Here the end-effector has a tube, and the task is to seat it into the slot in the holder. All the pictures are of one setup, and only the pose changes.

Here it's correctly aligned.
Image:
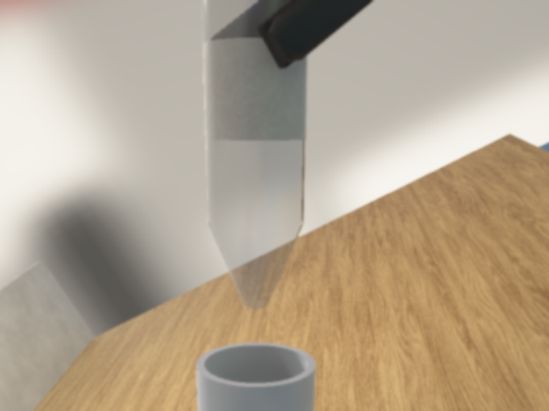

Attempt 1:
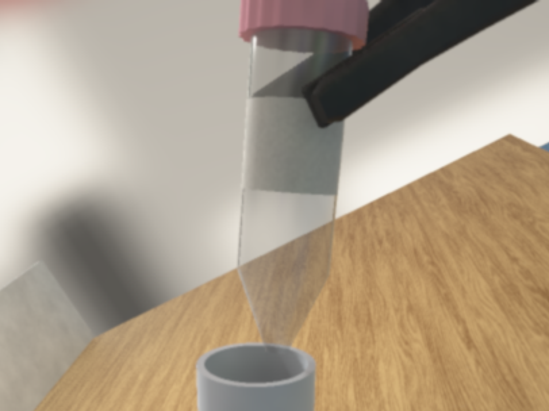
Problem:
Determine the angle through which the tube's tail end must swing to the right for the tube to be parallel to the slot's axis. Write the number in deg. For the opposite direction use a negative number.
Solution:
-4

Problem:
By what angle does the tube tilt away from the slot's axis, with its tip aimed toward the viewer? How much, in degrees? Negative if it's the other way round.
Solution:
4

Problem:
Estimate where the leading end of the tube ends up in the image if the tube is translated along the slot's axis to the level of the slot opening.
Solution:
[276, 363]

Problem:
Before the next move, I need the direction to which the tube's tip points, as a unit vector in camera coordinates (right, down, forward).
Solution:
[-0.07, 0.97, 0.24]

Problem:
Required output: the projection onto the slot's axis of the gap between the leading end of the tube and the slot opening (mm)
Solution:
2.4 mm

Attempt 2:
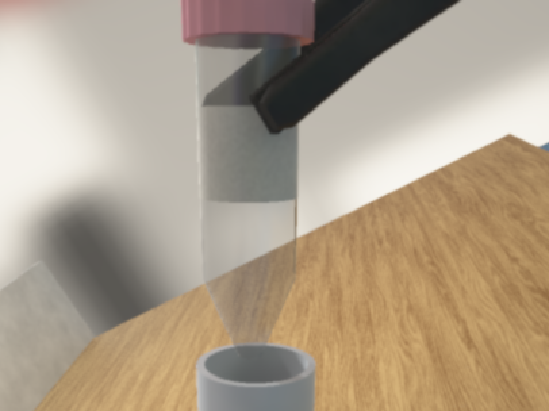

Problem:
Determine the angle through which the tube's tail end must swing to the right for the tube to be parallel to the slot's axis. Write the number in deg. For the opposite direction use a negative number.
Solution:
0

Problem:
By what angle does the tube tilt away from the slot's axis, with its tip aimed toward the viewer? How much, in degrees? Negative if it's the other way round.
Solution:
0

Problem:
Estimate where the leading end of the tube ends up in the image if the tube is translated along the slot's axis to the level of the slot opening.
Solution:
[249, 363]

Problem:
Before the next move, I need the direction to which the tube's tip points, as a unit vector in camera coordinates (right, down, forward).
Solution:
[0.00, 0.95, 0.31]

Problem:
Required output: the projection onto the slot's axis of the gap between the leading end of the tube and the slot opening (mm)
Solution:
1.6 mm

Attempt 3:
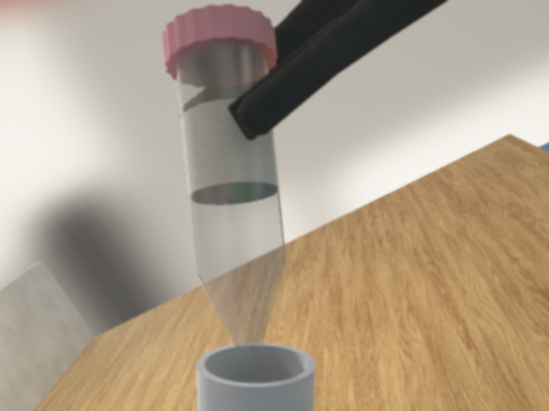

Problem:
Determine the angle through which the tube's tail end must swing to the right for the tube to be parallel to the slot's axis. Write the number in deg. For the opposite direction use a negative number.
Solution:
6

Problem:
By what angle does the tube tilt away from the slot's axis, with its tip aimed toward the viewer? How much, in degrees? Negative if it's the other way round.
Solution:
20

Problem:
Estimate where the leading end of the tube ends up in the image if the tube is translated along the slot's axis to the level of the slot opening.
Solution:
[250, 365]

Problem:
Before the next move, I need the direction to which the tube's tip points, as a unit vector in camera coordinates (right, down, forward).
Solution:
[0.10, 0.99, -0.03]

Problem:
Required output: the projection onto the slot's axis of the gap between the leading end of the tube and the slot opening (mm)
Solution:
2.9 mm

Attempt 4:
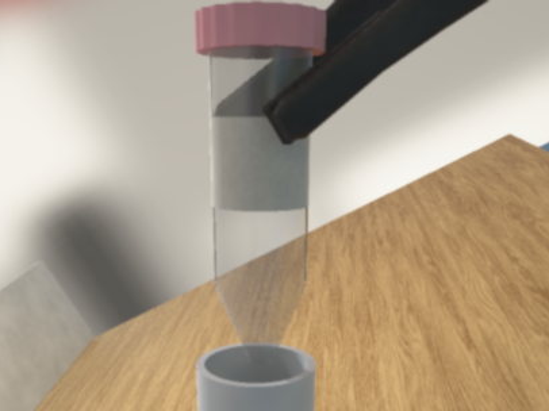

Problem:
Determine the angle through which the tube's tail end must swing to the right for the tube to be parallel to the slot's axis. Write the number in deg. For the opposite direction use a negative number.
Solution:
0

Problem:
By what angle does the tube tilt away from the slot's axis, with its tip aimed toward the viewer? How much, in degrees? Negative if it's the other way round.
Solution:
0

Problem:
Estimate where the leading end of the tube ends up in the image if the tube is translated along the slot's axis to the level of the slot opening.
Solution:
[260, 361]

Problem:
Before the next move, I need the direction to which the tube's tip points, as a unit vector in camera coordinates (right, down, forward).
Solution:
[0.00, 0.95, 0.31]

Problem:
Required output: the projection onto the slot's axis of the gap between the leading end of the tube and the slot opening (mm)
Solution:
0.2 mm

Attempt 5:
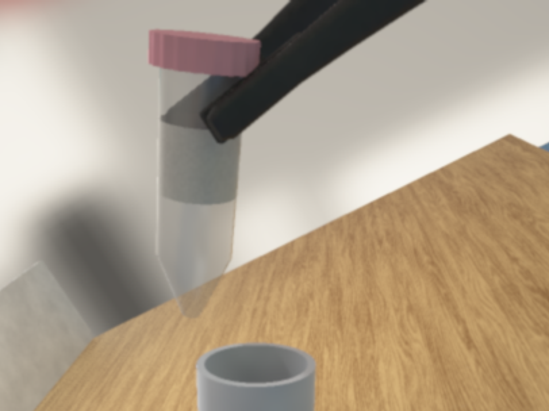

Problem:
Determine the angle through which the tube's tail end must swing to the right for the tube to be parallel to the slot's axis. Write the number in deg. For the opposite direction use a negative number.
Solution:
-5

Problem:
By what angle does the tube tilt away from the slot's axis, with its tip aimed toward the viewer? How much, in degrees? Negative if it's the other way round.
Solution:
-10

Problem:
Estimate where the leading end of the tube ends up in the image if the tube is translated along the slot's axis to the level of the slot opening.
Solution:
[191, 316]

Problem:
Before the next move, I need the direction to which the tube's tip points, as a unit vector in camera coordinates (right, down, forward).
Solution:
[-0.10, 0.88, 0.47]

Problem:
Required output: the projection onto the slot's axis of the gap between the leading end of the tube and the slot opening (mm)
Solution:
0.5 mm

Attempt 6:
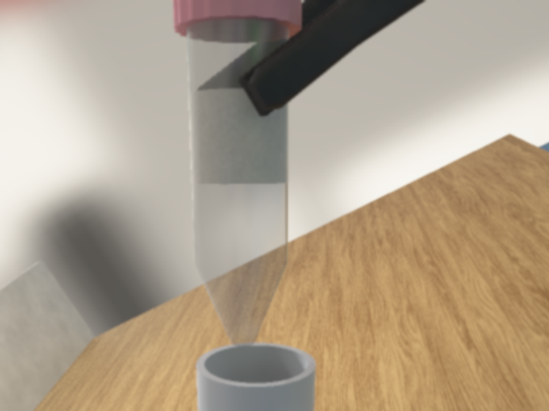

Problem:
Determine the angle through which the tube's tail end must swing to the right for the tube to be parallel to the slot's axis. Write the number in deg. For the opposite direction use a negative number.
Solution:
0

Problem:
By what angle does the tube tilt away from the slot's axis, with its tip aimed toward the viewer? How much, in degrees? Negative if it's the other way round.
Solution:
4

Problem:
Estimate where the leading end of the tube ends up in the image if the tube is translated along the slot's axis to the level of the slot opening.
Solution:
[242, 362]

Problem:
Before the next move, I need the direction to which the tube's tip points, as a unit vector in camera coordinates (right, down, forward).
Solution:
[0.01, 0.97, 0.24]

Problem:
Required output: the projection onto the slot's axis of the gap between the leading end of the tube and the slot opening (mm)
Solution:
3.7 mm

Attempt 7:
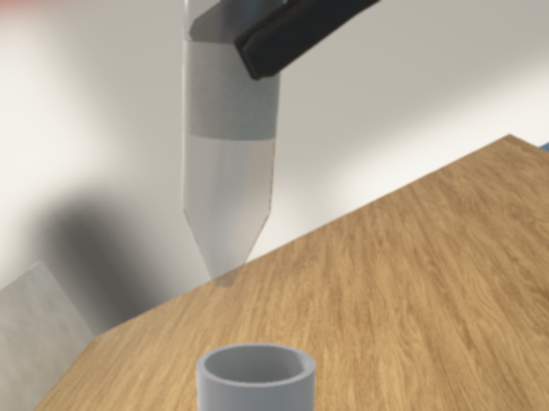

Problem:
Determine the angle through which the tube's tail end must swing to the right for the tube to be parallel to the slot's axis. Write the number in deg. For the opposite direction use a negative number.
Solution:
-3

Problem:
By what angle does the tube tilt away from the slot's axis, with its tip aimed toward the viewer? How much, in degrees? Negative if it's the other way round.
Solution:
-8

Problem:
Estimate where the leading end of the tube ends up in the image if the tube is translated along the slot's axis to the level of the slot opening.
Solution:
[224, 342]

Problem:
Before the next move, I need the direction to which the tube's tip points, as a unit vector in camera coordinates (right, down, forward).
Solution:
[-0.07, 0.90, 0.43]

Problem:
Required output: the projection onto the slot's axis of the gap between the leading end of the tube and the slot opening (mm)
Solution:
11.7 mm
